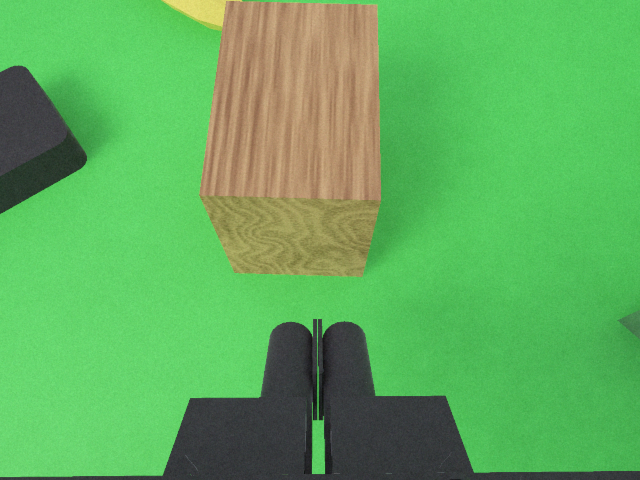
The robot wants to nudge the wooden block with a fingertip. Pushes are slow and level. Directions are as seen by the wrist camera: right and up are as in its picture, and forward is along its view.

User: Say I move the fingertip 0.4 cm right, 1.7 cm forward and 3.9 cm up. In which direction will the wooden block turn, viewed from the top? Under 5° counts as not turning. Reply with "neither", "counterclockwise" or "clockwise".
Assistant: counterclockwise

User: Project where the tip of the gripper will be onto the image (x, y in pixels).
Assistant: (333, 184)

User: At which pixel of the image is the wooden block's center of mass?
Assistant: (299, 150)

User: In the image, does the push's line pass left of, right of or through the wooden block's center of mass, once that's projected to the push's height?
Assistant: Right of it
